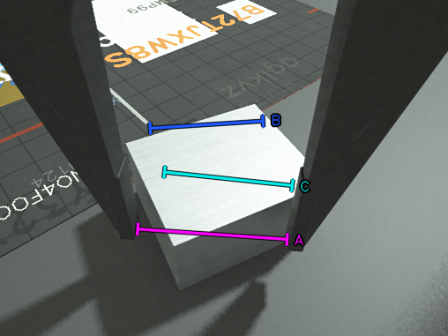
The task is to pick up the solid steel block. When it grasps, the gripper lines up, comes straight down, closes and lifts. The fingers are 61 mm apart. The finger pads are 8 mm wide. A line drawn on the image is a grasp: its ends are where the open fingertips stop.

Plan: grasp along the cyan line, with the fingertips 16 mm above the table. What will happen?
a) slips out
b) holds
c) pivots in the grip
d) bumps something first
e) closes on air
d
